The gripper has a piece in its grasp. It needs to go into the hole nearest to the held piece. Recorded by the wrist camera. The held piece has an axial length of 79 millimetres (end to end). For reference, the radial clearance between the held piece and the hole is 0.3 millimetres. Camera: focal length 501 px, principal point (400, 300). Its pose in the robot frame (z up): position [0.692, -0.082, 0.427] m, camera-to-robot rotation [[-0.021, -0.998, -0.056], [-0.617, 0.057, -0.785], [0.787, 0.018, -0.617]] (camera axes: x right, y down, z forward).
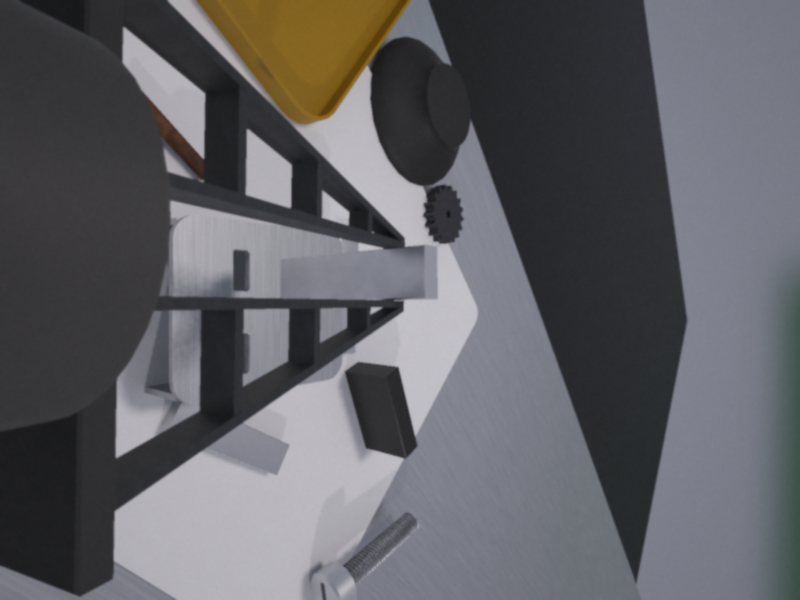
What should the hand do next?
Move the piece 0.52 cm toward the top of the picture. Then push it straight in.
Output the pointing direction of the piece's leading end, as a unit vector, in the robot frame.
[-0.03, 0.00, -1.00]
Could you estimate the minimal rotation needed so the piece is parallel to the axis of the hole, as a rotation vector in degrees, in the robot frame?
[0, -2, 0]
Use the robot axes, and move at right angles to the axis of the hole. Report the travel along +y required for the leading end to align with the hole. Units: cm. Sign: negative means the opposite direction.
-0.04
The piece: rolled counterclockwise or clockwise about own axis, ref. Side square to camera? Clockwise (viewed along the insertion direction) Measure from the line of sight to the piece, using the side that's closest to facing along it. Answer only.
Clockwise
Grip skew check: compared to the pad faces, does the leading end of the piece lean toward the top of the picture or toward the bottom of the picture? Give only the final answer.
Down
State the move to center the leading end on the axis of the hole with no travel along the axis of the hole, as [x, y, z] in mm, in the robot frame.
[5.2, -0.4, 0.0]
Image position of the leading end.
(287, 280)
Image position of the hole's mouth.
(241, 270)
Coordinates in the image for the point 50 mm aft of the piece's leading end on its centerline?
(369, 275)
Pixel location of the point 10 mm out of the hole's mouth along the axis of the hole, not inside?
(253, 270)
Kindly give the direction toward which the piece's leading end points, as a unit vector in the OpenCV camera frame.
[-0.79, 0.01, 0.62]
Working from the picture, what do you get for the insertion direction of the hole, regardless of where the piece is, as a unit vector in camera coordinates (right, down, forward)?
[-0.79, -0.02, 0.62]
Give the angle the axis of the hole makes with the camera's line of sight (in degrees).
34 deg
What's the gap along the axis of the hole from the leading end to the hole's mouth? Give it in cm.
3.57 cm
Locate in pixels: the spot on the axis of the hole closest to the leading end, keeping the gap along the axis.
(287, 269)
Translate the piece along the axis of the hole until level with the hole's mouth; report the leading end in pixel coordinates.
(241, 281)
